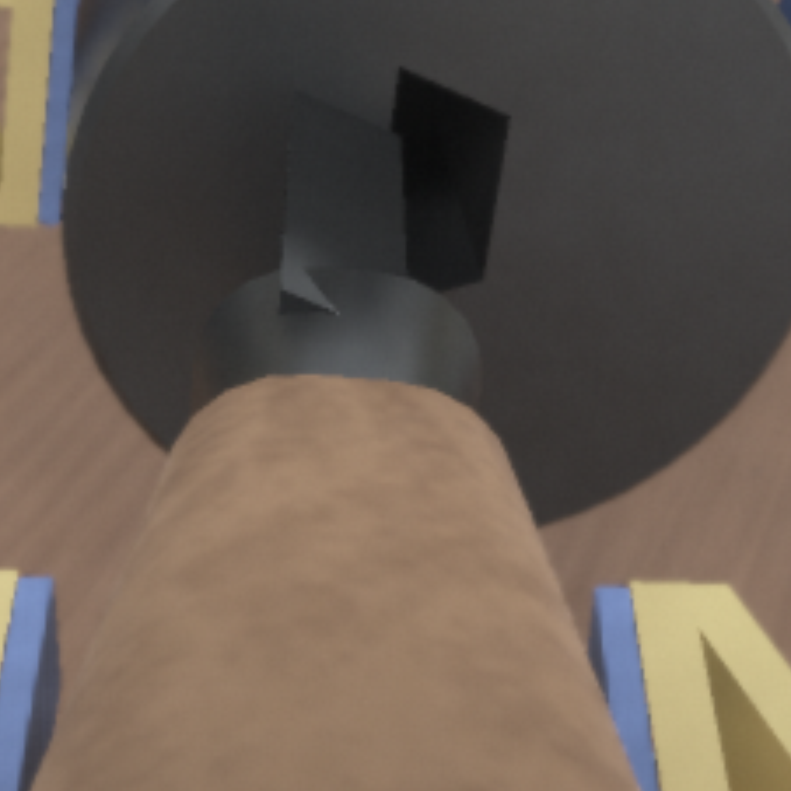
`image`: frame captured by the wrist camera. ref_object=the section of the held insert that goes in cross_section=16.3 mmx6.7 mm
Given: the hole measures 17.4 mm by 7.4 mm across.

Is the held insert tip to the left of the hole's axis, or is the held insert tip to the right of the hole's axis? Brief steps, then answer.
Tip at (338,208), hole at (439,196)
Gap along the axis ≈ 0.5 mm
Pushed straight in, it lands at (337,204)
Its miss has a component of 100.7 px to the left
Scale that way ≈ 16.0 px/mm
Offset = 100.7 / 16.0 = 6.3 mm
=> left
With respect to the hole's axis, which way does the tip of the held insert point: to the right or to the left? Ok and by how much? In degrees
right, 5°
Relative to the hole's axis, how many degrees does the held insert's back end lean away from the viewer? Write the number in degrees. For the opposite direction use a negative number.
-3
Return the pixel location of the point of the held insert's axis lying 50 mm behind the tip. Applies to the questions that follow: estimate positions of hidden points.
(328,776)
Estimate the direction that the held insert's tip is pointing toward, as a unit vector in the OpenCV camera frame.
[0.00, -0.35, 0.94]
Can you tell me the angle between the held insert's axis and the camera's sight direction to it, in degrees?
27°
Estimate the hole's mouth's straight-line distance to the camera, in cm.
13.1 cm
